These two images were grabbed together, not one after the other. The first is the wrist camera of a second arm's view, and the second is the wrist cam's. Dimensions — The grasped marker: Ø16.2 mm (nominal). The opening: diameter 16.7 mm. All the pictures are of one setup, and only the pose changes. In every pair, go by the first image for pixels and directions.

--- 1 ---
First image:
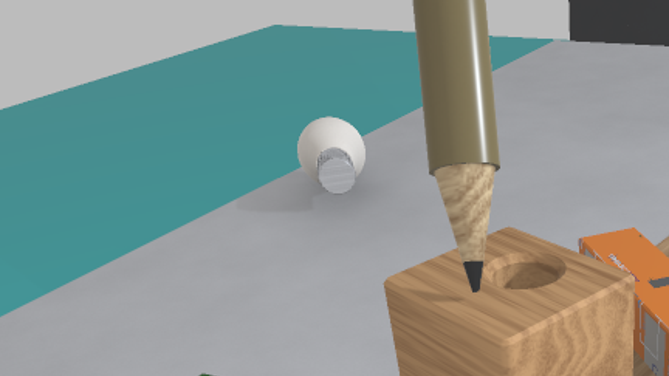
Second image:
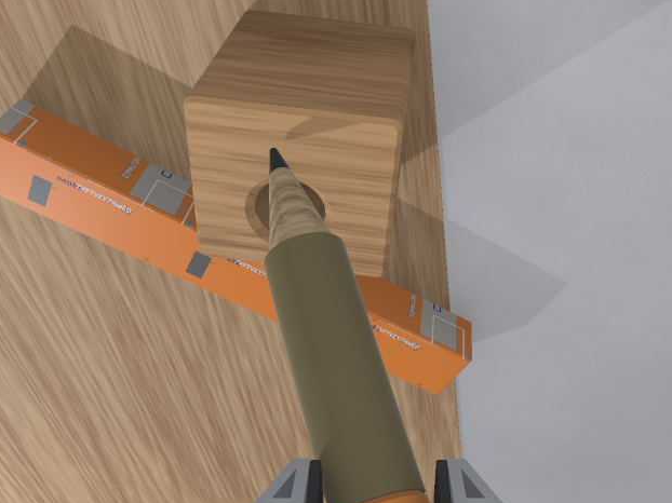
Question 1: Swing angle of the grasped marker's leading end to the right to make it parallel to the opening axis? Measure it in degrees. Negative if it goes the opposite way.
0
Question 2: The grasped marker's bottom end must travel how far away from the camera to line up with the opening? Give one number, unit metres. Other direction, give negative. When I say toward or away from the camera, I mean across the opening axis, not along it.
+0.013
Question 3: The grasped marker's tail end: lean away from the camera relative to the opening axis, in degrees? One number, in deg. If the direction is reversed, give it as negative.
+31

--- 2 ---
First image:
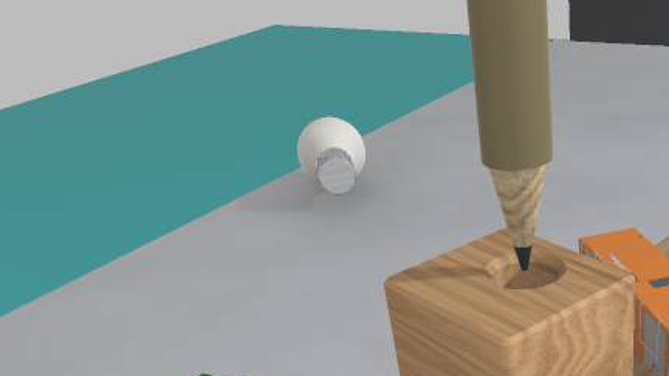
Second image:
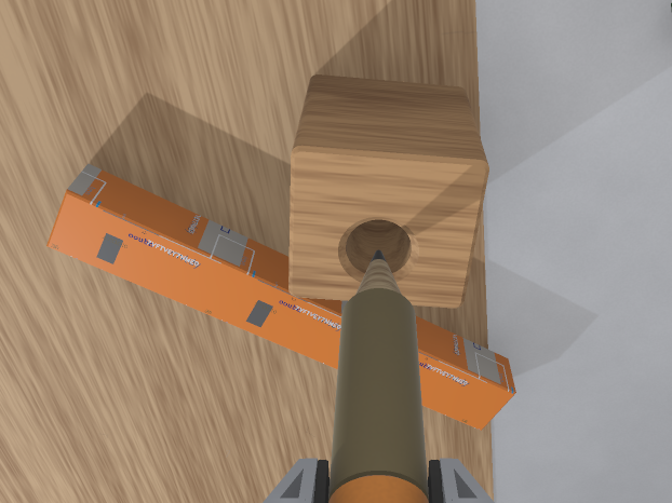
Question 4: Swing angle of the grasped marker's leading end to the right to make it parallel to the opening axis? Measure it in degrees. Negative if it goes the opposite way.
0
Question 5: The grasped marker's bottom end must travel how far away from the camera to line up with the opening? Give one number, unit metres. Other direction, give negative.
0.000
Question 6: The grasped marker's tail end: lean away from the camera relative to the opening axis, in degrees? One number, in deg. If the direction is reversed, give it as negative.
0

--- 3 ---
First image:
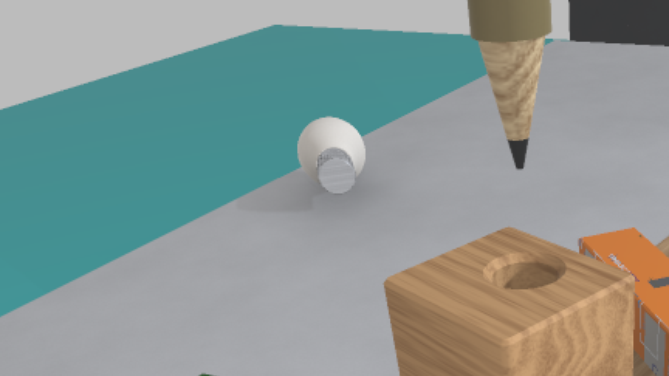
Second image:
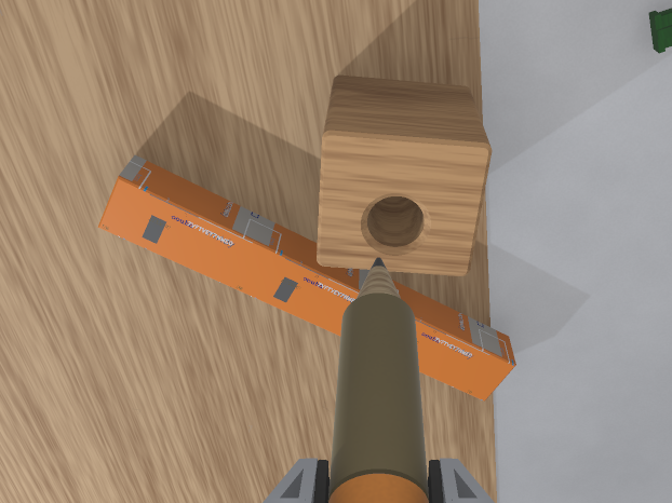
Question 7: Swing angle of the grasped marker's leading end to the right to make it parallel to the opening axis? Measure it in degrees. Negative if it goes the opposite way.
0
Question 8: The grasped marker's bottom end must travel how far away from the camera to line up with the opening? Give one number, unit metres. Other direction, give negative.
+0.007
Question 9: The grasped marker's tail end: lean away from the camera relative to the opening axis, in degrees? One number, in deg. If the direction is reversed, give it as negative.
0

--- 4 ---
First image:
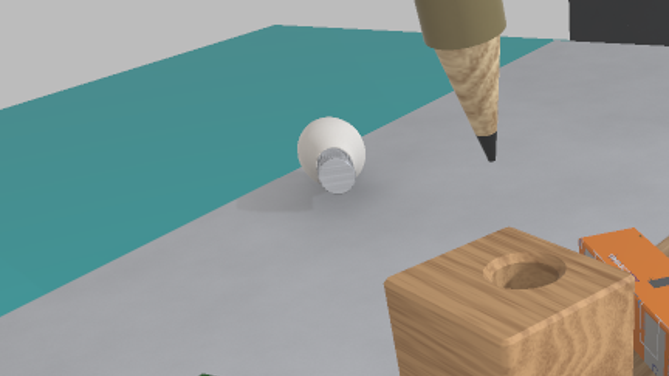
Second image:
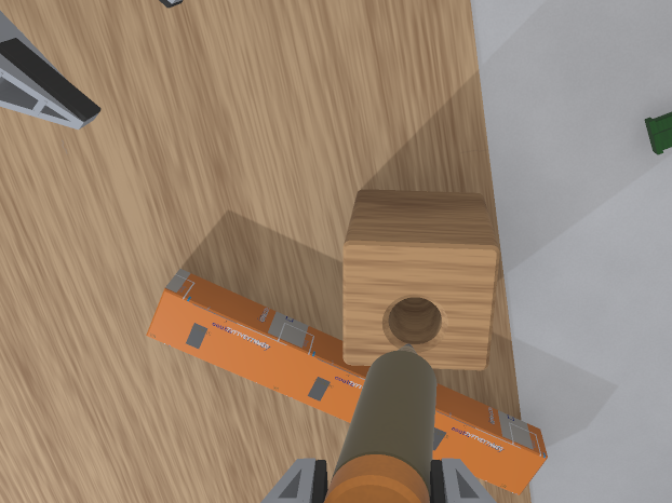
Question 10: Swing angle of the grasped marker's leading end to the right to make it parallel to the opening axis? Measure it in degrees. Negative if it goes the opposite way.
-6
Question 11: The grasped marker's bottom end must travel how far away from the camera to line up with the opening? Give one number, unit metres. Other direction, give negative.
+0.007
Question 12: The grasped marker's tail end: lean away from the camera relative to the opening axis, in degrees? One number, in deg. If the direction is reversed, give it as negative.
-10

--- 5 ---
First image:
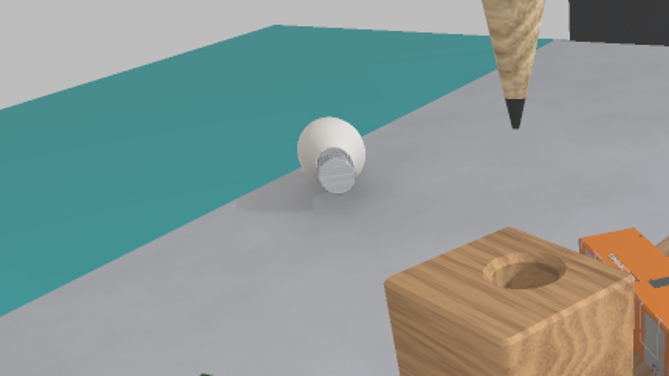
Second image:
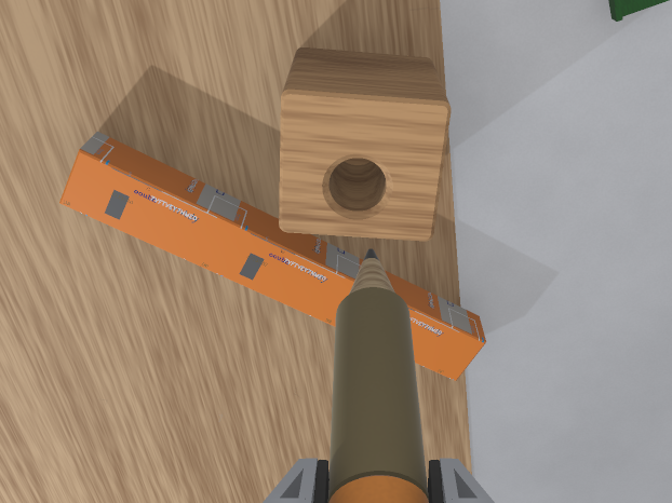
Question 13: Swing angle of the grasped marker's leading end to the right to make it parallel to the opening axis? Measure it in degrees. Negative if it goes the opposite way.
+3
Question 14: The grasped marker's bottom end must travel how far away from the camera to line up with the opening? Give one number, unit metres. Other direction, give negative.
-0.005
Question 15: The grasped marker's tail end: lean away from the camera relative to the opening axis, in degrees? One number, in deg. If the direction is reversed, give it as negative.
+3

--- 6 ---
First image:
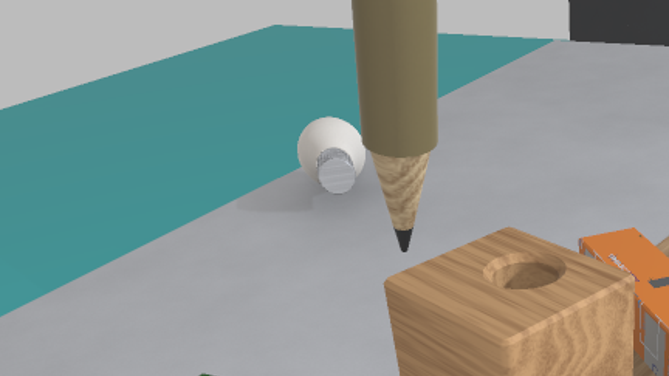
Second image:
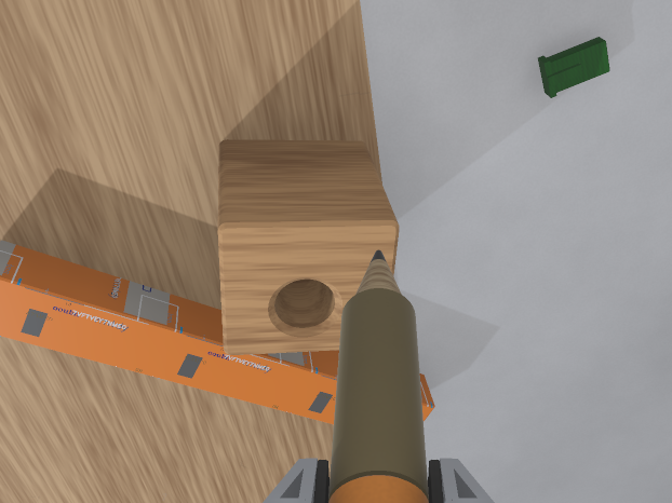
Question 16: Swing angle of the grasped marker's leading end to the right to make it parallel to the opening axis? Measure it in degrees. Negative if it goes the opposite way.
+6
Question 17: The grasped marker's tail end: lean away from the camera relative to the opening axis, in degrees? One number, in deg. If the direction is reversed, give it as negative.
-8
